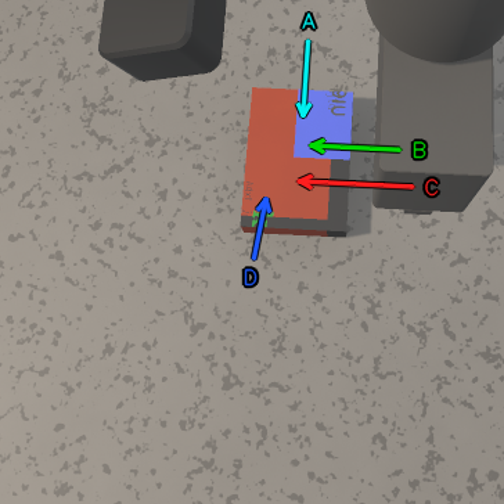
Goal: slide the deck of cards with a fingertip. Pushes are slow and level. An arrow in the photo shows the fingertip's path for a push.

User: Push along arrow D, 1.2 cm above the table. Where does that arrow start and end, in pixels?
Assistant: From (254, 258) to (266, 199)

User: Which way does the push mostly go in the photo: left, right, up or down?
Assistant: up

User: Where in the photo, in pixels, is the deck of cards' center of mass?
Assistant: (299, 162)

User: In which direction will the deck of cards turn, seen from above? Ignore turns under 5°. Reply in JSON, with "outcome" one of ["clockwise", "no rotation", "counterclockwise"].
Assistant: {"outcome": "clockwise"}
